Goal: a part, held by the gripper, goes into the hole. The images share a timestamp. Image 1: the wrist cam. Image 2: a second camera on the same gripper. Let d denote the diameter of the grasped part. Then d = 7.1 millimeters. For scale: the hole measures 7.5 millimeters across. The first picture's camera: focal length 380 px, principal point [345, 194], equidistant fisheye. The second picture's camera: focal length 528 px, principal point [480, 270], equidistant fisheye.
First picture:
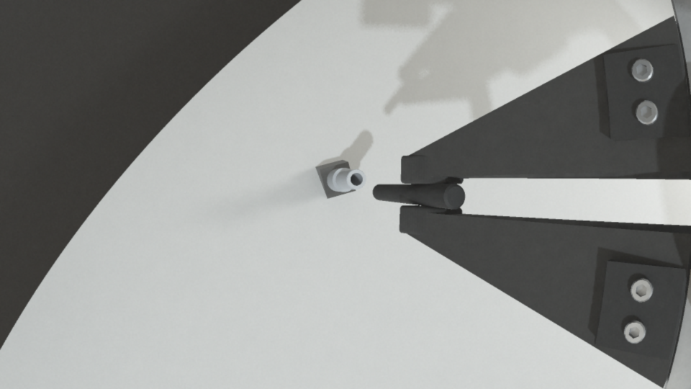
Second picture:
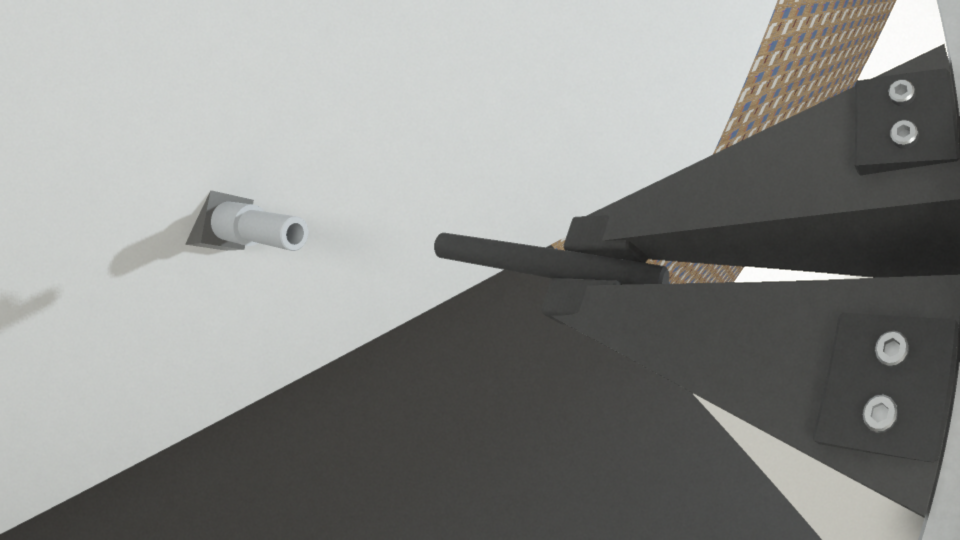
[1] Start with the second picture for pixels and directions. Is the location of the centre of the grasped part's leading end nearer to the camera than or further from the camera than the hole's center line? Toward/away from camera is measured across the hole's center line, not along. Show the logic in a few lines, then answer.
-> The second picture: tip at [440, 245], hole at [295, 233]
The first picture: tip at [379, 192], hole at [356, 179]
Let g be the gap along the axis, d the offset away from the second picture's camera, and s the offset downward in the second picture
s ≈ -4.4 mm
In the second picture it looks 39.4 mm out along the axis: 0.58 g + 0.81 d + 0.02 s = 39.4
In the first picture it looks 9.7 mm out along the axis: 0.26 g - 0.94 d - 0.22 s = 9.7
Solving: g = 58.5 mm, d = 6.9 mm
Final answer: further

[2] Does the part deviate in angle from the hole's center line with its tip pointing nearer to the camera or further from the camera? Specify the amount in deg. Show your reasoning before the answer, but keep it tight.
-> Tip at [440, 245]
50 mm back along its center line: [610, 273]
If it were straight, that would be at [612, 274]
The difference has a component of 1.3 px nearer to the camera
At about 1.5 px/mm, that's 1.3 / 1.5 = 0.9 mm
Its back end leans asin(0.9 / 50) = 1° that way, so its tip points further from the camera
Final answer: further, 1 degree

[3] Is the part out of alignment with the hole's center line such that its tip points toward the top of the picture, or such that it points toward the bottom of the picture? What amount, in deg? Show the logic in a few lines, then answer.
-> Tip at [440, 245]
50 mm back along its center line: [610, 273]
If it were straight, that would be at [612, 274]
The difference has a component of 0.9 px toward the top of the picture
At about 4.43 px/mm, that's 0.9 / 4.43 = 0.2 mm
Its back end leans asin(0.2 / 50) = 0° that way
Final answer: 0 degrees

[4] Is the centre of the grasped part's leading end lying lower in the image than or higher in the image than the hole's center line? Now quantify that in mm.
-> higher, 4.4 mm

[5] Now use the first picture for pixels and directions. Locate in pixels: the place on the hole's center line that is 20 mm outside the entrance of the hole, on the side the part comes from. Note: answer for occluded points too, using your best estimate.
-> [366, 178]

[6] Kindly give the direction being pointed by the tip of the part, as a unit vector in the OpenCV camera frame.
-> [-0.25, -0.03, 0.97]

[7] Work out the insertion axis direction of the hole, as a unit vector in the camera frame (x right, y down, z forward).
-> [-0.23, -0.03, 0.97]

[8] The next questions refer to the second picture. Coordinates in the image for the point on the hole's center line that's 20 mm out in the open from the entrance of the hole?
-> [331, 240]

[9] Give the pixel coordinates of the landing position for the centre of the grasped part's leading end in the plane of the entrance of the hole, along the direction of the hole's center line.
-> [313, 223]

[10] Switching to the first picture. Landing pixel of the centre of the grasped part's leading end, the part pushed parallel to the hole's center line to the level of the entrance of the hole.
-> [347, 190]

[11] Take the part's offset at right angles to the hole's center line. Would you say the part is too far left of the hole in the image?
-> Yes

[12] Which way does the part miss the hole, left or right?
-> left
